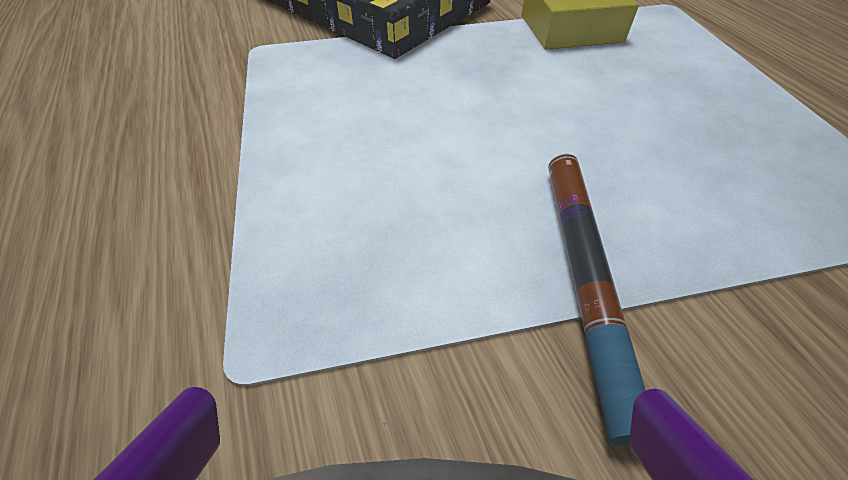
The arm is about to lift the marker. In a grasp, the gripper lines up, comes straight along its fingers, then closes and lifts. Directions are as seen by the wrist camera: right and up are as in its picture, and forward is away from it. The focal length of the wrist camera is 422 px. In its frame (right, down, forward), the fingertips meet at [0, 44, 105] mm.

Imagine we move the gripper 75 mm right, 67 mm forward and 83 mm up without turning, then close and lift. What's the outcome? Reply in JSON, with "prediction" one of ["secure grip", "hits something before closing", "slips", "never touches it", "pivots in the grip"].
{"prediction": "never touches it"}

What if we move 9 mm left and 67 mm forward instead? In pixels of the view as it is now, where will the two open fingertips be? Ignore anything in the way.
[278, 349] and [525, 350]

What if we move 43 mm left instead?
[48, 417] and [454, 419]

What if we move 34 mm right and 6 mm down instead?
[356, 442] and [763, 443]

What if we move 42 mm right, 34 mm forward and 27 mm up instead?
[398, 293] and [705, 294]

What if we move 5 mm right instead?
[242, 417] and [648, 419]

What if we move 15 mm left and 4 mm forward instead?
[171, 411] and [563, 412]

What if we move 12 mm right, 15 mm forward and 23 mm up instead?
[288, 313] and [643, 315]
